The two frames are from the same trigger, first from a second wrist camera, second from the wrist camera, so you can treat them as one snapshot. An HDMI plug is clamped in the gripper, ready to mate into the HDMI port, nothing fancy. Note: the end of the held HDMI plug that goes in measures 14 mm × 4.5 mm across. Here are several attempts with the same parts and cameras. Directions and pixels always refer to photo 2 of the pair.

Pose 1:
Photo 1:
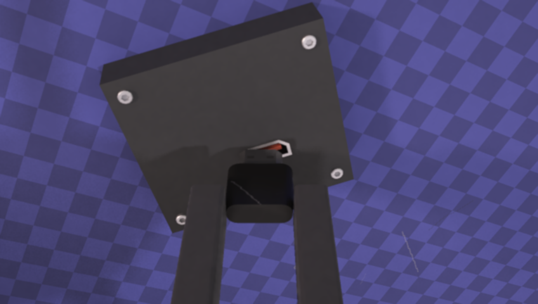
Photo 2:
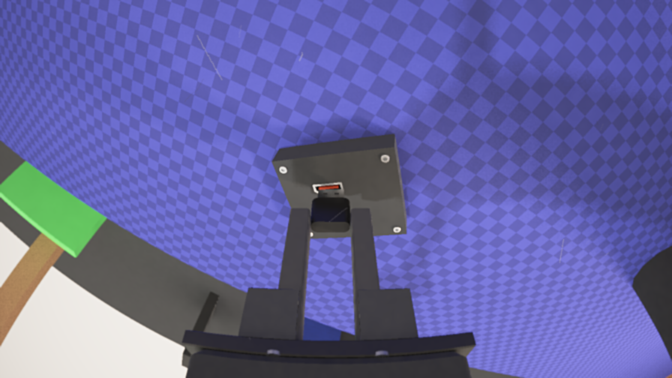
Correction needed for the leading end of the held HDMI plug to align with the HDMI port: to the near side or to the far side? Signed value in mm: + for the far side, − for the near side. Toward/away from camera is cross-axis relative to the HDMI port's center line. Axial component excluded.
0
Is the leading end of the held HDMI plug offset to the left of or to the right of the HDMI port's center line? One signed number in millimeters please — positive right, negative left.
2
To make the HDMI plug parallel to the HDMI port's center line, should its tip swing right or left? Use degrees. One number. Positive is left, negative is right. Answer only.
-9
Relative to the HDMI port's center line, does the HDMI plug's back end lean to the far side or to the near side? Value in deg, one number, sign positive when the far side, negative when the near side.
-4
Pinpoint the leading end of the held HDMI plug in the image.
(331, 192)
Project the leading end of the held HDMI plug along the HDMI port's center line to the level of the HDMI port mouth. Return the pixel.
(331, 190)

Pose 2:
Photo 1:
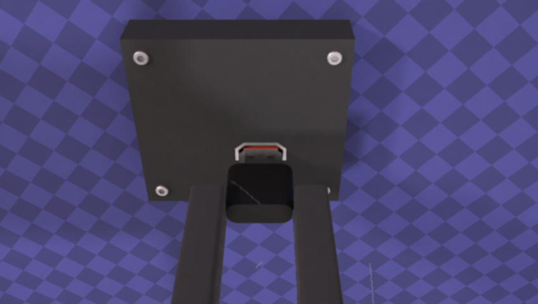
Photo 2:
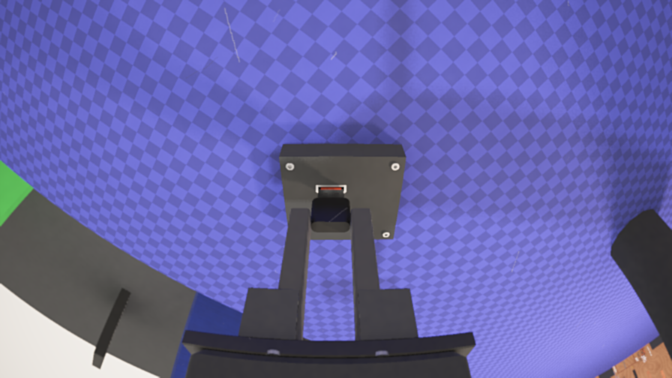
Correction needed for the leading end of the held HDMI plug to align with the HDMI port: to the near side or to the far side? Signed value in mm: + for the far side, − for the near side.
0
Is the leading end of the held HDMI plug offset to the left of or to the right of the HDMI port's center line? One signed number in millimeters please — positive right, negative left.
0
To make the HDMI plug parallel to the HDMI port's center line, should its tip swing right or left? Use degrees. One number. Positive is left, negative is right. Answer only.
0
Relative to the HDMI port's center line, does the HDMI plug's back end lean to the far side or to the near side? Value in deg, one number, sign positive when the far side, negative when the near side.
0
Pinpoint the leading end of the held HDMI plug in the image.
(331, 192)
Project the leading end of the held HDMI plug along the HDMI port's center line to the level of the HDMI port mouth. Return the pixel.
(331, 190)

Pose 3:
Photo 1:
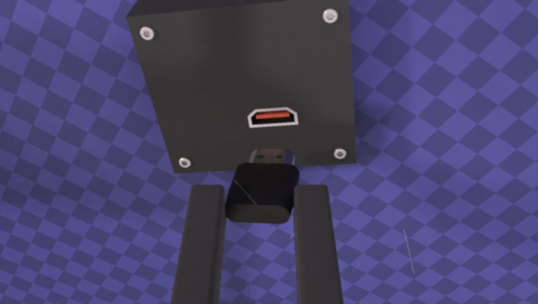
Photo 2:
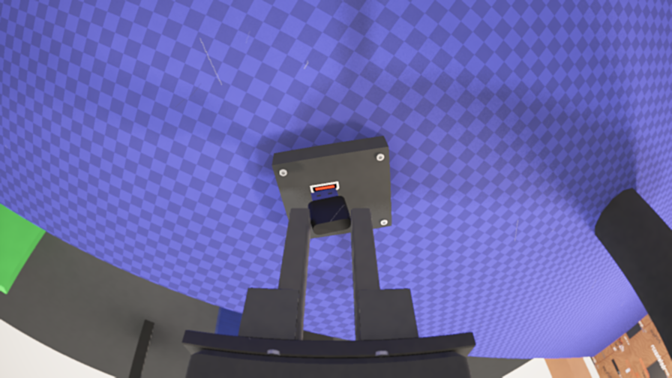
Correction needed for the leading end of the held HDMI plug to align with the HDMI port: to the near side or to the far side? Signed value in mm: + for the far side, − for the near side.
6
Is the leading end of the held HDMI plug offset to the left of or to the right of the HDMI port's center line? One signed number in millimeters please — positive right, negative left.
-1
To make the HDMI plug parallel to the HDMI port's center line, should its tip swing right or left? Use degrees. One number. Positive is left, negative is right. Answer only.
-5
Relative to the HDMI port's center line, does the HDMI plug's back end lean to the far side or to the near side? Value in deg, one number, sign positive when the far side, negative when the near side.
0
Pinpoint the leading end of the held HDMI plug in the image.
(323, 193)
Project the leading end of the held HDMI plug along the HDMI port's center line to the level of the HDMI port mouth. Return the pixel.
(322, 180)
